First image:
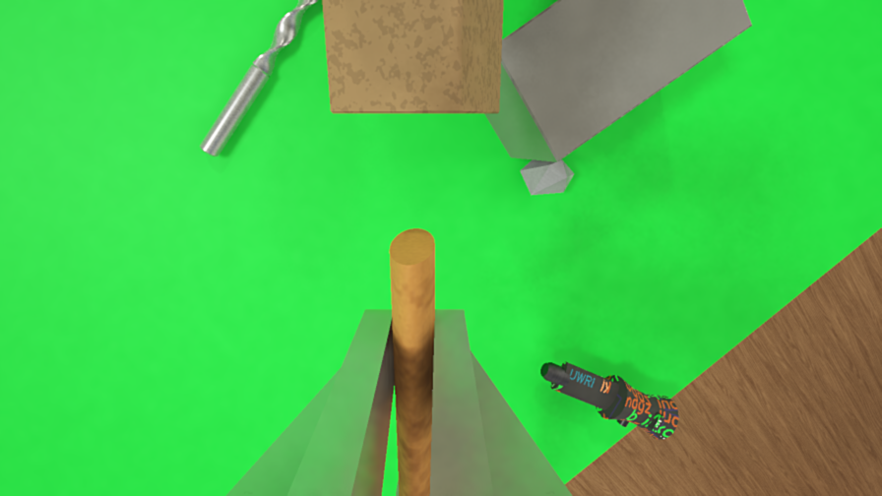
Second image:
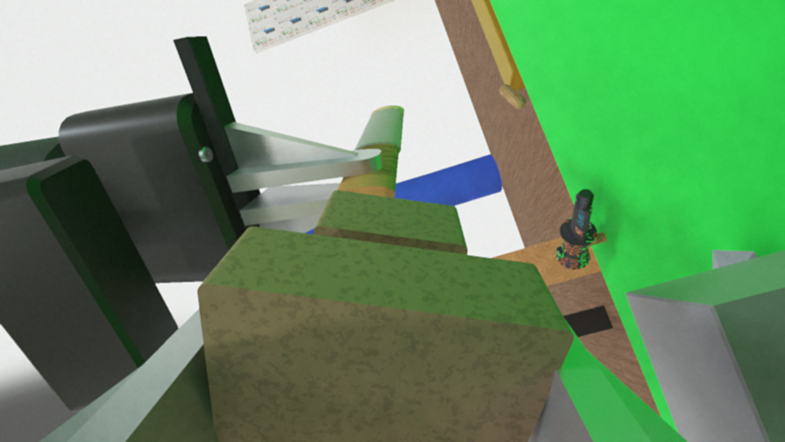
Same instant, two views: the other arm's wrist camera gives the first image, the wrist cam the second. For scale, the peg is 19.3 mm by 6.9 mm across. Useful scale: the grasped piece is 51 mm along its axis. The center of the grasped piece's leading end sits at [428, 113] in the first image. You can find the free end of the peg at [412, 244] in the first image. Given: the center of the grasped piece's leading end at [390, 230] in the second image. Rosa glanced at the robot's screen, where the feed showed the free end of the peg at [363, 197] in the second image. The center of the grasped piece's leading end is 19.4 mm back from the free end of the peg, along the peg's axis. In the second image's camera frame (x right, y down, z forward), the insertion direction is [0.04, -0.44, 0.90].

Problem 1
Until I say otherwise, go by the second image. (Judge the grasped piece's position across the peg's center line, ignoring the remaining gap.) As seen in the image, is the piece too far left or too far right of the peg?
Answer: Too far right

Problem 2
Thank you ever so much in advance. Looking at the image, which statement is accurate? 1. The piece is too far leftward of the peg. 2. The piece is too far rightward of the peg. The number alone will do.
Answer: 2

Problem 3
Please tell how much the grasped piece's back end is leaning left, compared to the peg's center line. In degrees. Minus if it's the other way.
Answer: 0

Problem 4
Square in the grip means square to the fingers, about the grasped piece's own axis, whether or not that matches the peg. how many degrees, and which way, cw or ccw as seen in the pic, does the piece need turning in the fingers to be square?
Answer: 8° ccw

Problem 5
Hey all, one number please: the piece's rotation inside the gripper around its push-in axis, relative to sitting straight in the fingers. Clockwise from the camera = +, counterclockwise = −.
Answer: 8°

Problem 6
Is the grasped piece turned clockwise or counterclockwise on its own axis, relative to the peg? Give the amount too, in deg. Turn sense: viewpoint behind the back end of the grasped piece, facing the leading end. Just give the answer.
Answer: clockwise, 17 degrees

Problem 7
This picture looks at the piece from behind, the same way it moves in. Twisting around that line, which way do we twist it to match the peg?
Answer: Counterclockwise.

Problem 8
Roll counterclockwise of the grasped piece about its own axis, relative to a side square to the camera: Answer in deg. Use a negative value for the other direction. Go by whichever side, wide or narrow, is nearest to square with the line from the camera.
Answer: -2
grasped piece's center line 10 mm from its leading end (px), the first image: [427, 45]
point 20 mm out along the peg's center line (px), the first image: [409, 108]
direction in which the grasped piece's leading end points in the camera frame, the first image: [0.00, 0.95, 0.30]
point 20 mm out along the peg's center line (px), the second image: [354, 228]
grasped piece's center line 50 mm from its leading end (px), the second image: [373, 404]
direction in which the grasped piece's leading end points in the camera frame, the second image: [0.04, -0.44, 0.90]
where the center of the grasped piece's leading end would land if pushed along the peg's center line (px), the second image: [393, 200]
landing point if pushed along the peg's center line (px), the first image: [429, 229]
